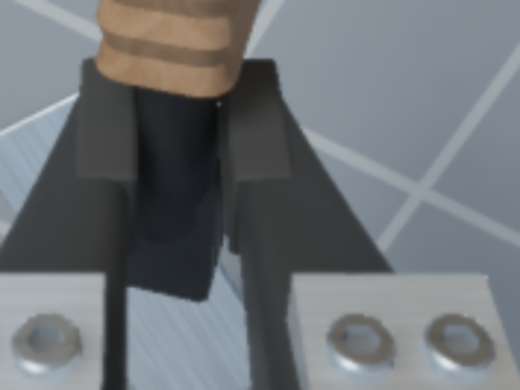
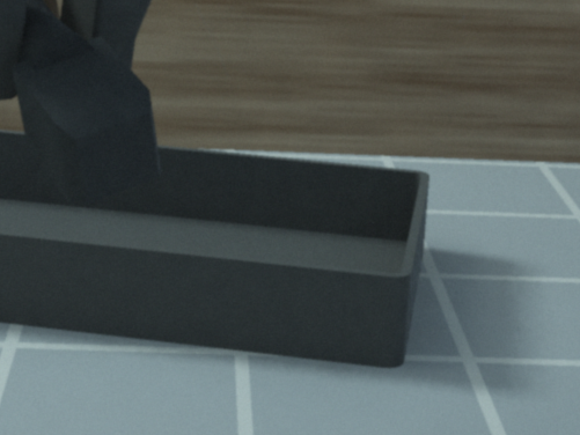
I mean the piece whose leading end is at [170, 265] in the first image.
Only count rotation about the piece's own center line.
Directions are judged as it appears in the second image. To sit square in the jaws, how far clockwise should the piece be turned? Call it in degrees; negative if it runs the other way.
15.4
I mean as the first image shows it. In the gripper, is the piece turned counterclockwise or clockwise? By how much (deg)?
Clockwise, 15.4°
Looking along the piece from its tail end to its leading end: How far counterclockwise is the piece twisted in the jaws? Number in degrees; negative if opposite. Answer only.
-15.4
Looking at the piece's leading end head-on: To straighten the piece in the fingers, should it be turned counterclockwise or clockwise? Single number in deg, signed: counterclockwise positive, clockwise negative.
-15.4
